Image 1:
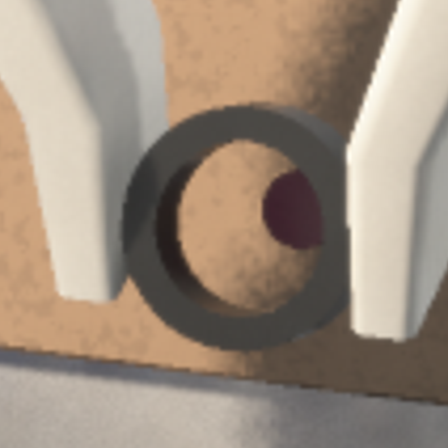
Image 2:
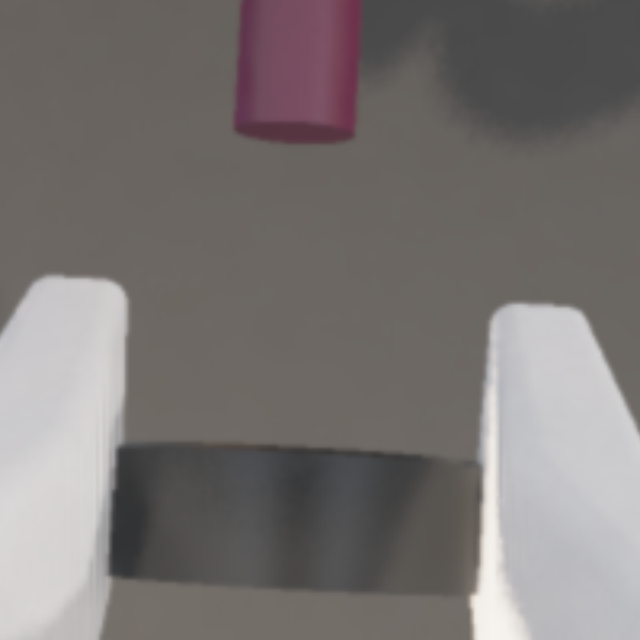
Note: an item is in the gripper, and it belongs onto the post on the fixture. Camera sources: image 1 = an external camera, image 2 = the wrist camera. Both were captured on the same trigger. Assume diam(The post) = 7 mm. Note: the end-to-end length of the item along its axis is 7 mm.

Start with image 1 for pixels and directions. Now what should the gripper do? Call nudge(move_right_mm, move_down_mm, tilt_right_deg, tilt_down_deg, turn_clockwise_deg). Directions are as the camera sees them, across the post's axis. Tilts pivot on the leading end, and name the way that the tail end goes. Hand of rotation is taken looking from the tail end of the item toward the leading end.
nudge(-1.3, -0.1, 0, 0, 0)
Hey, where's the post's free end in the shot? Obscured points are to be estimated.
(300,209)
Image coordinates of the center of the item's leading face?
(261,223)
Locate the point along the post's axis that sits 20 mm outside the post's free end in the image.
(240,223)
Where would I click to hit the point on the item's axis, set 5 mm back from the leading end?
(245,227)
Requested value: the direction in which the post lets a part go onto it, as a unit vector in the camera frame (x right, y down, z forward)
[0.34, -0.15, 0.93]
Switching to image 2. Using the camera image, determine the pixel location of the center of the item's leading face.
(300,453)
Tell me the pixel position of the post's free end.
(294,132)
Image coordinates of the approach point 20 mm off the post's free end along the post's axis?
(274,485)
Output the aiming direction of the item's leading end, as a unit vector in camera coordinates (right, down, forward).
[0.05, -0.99, 0.16]
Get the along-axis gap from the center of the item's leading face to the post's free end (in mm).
18.2
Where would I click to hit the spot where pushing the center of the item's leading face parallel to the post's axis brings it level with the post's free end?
(317,134)
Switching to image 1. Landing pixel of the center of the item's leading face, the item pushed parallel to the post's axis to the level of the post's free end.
(314,211)
